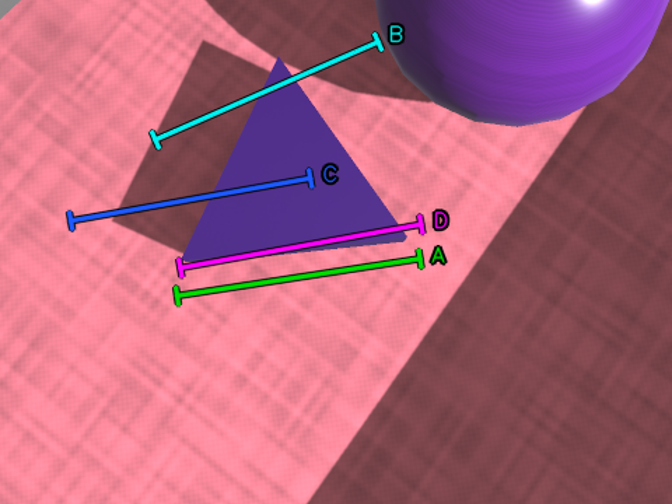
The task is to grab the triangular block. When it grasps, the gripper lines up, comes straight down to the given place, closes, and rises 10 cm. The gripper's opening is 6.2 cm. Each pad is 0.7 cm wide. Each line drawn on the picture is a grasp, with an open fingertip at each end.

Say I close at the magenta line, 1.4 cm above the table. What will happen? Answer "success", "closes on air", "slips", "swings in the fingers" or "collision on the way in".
success
